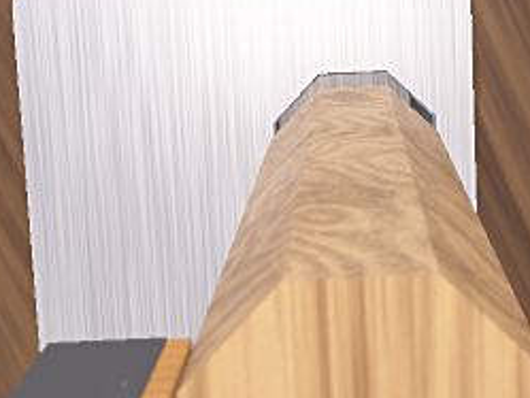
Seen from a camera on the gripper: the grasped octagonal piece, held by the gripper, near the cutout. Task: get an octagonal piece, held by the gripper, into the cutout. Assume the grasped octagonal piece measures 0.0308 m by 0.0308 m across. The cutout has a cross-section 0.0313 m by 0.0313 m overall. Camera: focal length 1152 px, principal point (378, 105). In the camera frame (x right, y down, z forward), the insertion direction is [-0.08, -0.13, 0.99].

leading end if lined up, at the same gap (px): (361, 167)
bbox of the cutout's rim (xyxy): [276, 73, 435, 230]
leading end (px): (356, 169)
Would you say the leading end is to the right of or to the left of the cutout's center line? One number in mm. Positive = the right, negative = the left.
-0.9
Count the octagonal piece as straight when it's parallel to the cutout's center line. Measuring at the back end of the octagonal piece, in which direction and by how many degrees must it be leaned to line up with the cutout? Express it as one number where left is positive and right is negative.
-2.8°
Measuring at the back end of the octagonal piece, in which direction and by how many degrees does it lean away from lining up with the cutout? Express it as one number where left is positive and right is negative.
+2.8°
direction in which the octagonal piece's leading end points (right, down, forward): [-0.03, -0.15, 0.99]
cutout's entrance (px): (356, 152)
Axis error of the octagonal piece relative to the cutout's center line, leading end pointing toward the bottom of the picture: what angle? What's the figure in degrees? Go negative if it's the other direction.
-1.1
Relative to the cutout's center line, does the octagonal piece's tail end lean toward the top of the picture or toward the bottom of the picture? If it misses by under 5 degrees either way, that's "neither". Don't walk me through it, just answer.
neither
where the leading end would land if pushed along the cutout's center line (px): (351, 154)
